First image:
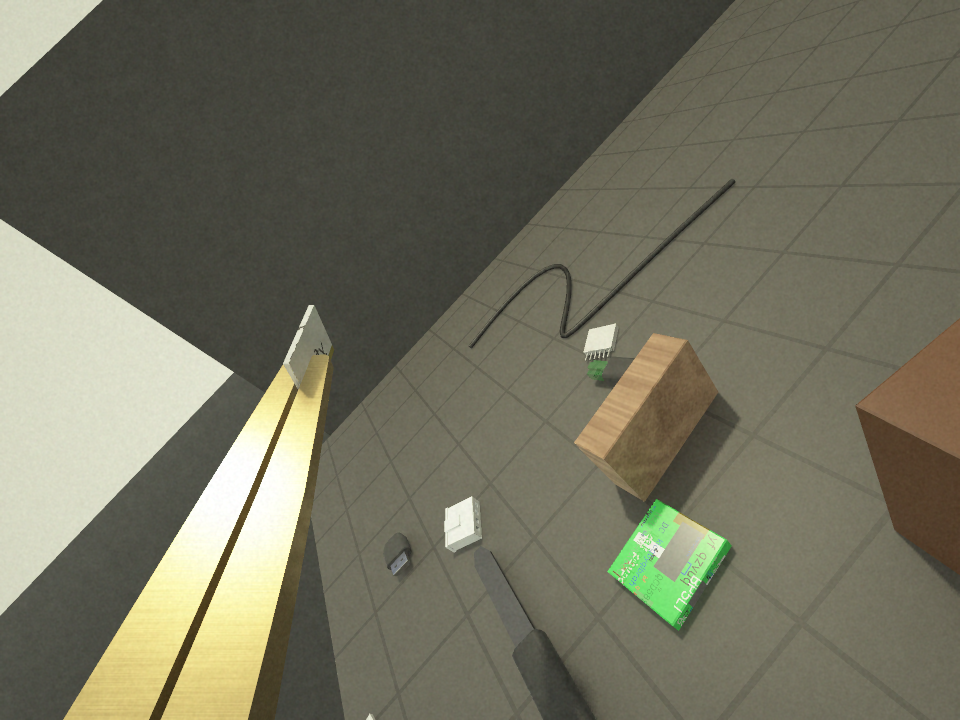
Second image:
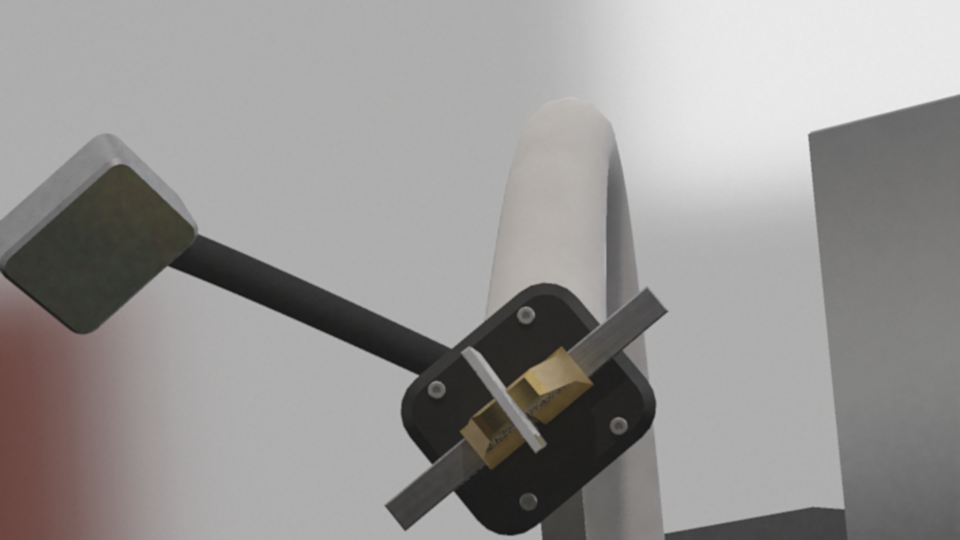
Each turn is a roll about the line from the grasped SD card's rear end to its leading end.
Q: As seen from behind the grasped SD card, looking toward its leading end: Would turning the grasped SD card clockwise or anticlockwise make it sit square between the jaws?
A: clockwise
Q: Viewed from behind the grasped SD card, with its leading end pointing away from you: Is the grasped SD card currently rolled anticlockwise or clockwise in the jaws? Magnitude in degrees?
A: anticlockwise, 3.1°
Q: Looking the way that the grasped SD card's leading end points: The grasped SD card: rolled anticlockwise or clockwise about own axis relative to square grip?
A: anticlockwise
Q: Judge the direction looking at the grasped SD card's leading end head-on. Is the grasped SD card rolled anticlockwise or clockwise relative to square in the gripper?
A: clockwise
